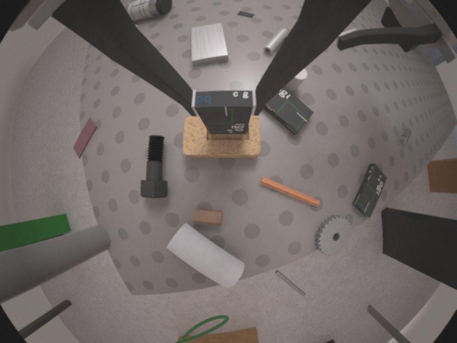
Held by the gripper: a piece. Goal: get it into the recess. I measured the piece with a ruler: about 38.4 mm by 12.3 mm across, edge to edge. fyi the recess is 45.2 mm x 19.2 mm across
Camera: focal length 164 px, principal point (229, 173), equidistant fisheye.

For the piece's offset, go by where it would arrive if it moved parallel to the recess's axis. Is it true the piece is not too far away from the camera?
No
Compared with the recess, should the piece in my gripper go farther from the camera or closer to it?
It should go closer to the camera.
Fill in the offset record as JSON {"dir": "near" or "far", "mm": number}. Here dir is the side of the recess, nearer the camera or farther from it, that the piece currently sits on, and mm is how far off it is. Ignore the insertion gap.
{"dir": "far", "mm": 2.2}
